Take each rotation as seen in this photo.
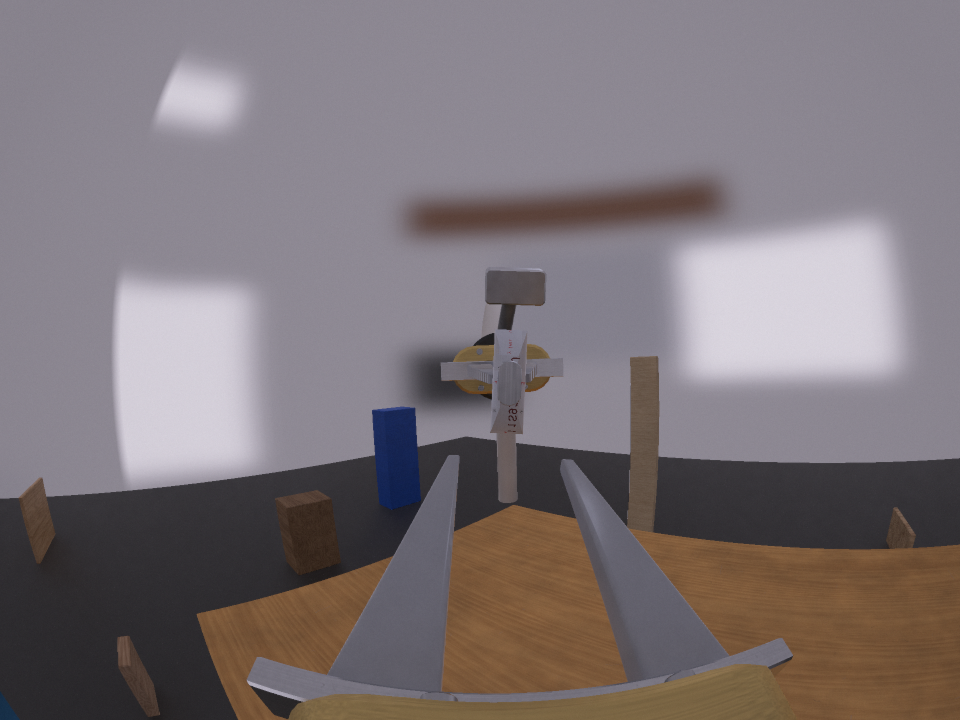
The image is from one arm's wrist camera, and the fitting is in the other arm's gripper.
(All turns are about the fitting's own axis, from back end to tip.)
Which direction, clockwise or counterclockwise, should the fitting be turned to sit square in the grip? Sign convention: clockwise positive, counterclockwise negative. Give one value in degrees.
-4.7
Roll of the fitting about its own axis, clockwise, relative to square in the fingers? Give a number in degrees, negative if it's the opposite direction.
+4.7
